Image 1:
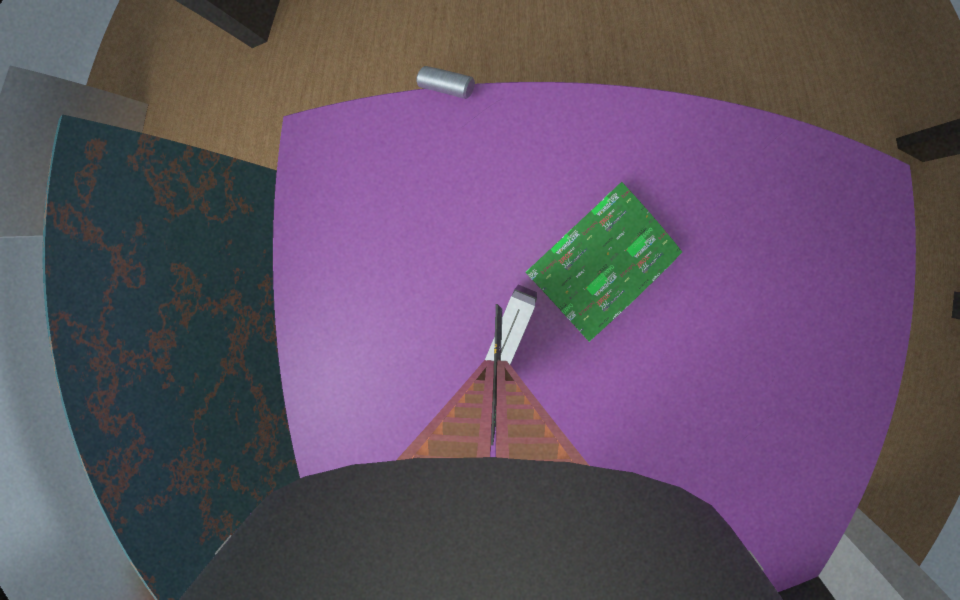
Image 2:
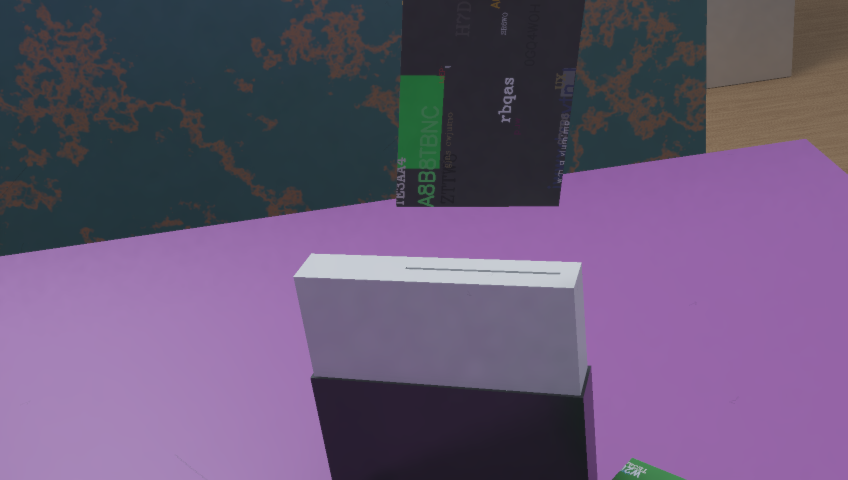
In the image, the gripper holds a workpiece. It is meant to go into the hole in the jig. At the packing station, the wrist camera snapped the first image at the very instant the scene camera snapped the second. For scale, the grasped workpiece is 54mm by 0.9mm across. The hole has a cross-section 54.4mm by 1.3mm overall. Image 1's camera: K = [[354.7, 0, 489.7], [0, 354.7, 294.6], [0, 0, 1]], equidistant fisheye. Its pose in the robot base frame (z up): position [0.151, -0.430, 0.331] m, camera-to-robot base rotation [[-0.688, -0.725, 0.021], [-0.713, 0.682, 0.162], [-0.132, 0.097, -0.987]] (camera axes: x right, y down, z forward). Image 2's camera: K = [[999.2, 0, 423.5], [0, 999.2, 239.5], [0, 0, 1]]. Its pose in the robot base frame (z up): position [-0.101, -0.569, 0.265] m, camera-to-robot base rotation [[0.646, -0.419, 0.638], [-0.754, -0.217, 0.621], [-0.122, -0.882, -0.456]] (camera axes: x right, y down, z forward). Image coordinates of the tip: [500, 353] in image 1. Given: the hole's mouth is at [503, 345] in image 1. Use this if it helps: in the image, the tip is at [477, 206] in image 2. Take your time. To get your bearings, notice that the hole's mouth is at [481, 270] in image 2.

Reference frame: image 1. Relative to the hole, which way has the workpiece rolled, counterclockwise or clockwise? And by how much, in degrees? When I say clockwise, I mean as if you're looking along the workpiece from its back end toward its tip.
21° counterclockwise

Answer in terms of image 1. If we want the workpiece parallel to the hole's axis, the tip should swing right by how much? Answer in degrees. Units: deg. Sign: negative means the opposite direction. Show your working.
Tip at [500, 353]
50 mm back along its center line: [497, 364]
If it were straight, that would be at [489, 380]
The difference has a component of 8.0 px right
At about 2.11 px/mm, that's 8.0 / 2.11 = 3.8 mm
Its back end leans asin(3.8 / 50) = 4° that way, so its tip points left
Answer: +4

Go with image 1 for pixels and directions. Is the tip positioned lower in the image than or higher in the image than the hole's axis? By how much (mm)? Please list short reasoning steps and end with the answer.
Tip at [500, 353], hole at [503, 345]
Gap along the axis ≈ 24.5 mm
Pushed straight in, it lands at [504, 344]
Its miss has a component of 1.8 px up in the image
Scale that way ≈ 1.43 px/mm
Offset = 1.8 / 1.43 = 1.3 mm
Answer: 1.3 mm higher

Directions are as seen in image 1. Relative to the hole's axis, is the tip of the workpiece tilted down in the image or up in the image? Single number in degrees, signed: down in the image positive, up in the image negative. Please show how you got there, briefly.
Tip at [500, 353]
50 mm back along its center line: [497, 364]
If it were straight, that would be at [489, 380]
The difference has a component of 15.8 px up in the image
At about 2.0 px/mm, that's 15.8 / 2.0 = 7.9 mm
Its back end leans asin(7.9 / 50) = 9° that way, so its tip points down in the image
Answer: +9
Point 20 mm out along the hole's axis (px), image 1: [500, 353]
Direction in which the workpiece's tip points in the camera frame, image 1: [0.05, 0.06, 1.00]
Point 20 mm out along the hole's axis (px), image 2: [475, 218]
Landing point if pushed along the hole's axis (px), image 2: [484, 270]
